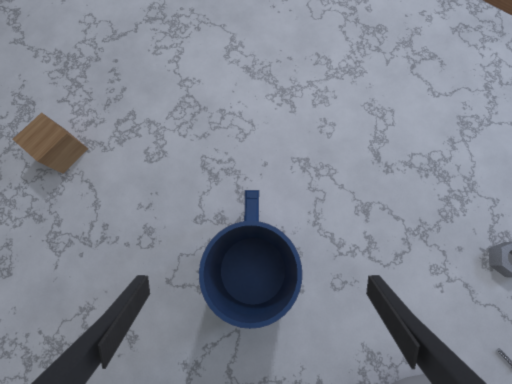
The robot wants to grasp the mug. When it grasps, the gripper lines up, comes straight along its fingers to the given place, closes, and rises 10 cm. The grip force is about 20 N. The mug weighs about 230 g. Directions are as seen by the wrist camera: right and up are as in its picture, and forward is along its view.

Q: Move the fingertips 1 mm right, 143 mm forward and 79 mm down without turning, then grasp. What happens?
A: The fingers miss it, and close on air.
